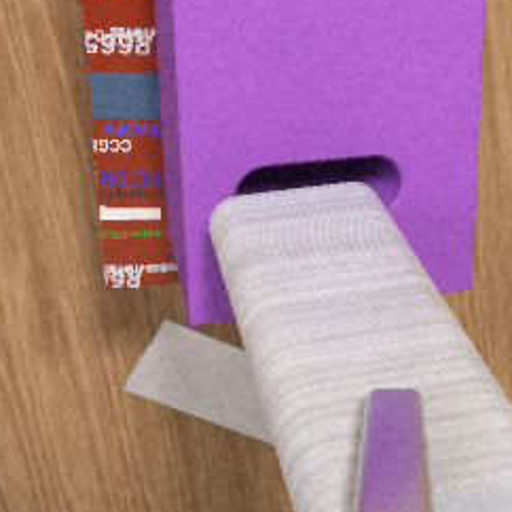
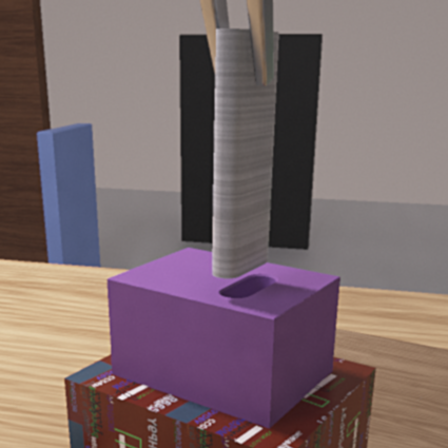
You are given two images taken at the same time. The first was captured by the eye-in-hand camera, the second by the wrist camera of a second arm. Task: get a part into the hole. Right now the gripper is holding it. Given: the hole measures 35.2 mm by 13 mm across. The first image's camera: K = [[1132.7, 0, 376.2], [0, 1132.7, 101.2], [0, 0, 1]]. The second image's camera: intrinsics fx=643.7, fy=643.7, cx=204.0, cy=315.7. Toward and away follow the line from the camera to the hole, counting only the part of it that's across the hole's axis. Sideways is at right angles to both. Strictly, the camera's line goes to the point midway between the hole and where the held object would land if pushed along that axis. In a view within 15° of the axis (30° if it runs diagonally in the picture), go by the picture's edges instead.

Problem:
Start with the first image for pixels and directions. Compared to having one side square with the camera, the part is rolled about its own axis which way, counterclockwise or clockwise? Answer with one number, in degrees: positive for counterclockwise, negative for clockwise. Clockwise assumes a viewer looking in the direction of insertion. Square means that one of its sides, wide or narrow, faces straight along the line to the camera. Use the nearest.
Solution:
-21
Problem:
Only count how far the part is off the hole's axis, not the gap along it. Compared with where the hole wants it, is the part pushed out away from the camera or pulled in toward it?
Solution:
Pulled in
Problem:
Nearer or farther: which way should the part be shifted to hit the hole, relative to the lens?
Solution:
Farther
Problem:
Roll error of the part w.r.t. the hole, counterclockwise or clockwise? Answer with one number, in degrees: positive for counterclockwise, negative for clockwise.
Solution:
1
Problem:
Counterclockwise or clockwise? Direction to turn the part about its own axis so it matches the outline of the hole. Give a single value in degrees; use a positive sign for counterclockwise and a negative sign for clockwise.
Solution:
-1
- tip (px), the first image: [295, 216]
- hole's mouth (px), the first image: [320, 192]
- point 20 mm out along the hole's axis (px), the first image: [343, 235]
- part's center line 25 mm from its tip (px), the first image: [324, 277]
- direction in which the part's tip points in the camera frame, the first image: [-0.27, -0.34, 0.90]
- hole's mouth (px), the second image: [249, 285]
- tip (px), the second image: [240, 267]
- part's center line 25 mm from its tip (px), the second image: [242, 208]
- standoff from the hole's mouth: 10 mm
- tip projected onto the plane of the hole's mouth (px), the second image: [240, 289]
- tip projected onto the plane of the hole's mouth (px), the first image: [285, 195]
